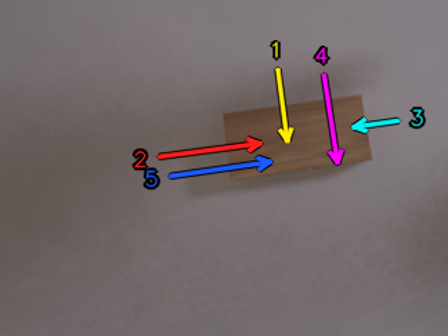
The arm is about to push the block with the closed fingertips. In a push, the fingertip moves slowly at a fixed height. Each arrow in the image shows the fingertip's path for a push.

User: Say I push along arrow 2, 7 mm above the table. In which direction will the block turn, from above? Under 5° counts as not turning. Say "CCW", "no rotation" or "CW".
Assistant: no rotation
